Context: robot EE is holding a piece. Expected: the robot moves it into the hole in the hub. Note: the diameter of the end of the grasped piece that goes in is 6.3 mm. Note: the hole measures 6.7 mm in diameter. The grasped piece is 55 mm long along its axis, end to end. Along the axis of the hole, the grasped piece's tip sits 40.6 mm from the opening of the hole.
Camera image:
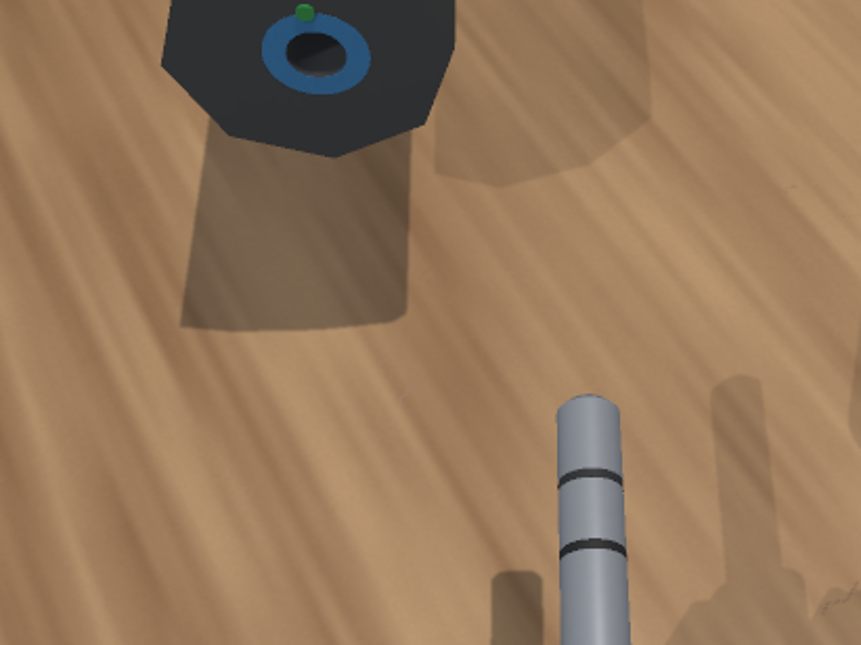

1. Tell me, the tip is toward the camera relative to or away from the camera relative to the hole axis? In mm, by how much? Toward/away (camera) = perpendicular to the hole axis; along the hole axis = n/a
8 mm away
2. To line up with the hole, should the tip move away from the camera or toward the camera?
toward
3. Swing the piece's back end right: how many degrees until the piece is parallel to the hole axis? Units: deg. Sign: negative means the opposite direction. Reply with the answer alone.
+1
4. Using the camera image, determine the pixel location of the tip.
(587, 405)
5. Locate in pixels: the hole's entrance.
(316, 55)
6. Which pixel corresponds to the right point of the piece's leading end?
(609, 406)
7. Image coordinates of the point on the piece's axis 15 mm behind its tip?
(592, 539)
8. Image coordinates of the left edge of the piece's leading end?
(566, 405)
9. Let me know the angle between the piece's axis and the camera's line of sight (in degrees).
58
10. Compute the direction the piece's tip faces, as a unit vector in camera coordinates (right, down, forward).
[-0.02, -0.83, 0.55]
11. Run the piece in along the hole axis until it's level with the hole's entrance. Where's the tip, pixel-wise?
(569, 116)
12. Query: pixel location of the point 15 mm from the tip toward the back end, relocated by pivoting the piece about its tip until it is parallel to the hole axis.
(596, 538)
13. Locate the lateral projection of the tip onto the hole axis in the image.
(290, 355)
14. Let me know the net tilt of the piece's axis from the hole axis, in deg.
1
